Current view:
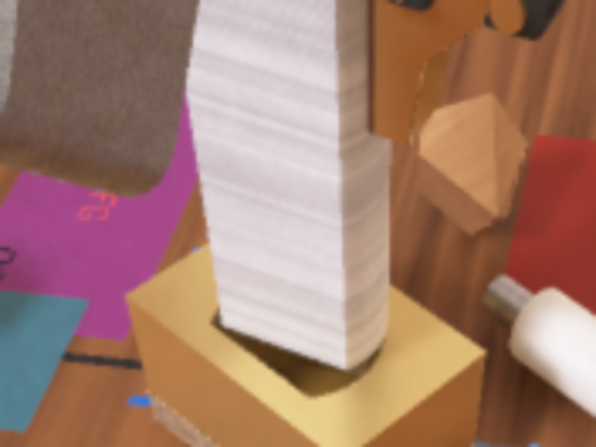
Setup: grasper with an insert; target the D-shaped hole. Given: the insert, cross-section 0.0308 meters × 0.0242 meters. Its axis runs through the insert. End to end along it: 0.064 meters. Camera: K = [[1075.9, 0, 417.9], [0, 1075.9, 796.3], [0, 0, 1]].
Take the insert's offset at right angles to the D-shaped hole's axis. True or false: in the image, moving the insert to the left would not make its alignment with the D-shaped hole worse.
True
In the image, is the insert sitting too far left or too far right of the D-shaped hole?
Right
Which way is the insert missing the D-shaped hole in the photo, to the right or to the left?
It's missing it to the right.
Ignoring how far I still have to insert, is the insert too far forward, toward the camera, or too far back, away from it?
It's too far back.
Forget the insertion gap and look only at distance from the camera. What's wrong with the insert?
Too far from the camera.
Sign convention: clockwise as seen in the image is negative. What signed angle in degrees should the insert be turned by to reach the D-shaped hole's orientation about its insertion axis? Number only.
-19
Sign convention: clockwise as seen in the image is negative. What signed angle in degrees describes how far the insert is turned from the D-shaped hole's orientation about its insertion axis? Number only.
19
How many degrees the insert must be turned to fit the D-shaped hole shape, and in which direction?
19° clockwise
